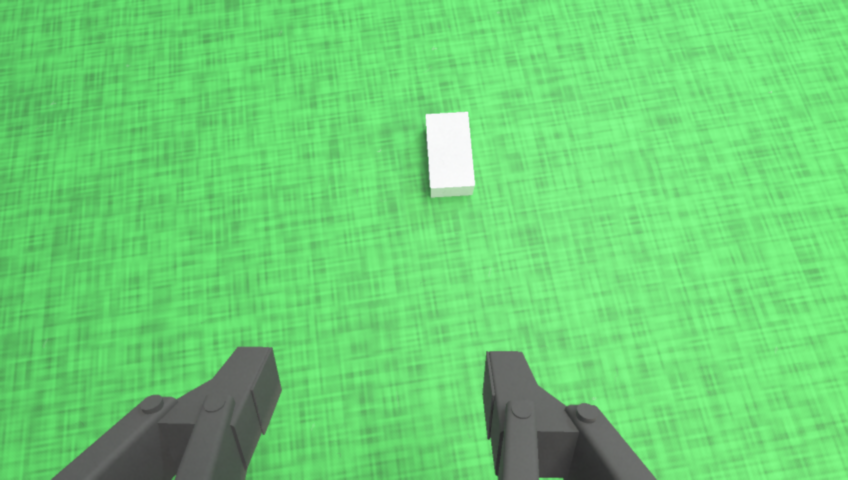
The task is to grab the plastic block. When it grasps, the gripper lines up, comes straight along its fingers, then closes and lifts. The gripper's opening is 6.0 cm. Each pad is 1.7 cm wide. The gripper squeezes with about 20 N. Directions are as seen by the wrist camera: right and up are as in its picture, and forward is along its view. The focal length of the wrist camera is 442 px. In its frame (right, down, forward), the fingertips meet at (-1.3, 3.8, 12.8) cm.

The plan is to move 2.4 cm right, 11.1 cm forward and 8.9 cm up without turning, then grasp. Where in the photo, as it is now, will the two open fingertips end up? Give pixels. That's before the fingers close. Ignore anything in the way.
(389, 145) and (500, 146)

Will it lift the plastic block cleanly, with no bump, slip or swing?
No
